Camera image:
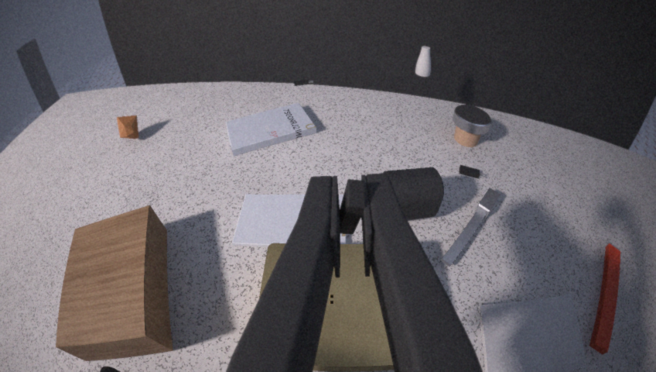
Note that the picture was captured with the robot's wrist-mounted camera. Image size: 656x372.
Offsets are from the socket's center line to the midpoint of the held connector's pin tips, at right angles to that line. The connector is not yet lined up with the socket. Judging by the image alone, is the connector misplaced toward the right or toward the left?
Toward the right
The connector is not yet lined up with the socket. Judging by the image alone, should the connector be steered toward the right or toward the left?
Toward the left
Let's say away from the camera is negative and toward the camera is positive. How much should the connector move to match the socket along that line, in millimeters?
-2.6 mm
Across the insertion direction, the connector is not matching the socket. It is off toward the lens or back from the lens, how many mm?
Toward the lens, 2.6 mm.
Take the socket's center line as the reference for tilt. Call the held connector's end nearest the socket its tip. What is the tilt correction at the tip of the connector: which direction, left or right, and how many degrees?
Right, 6°
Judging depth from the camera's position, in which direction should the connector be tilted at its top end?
Away from the camera's position
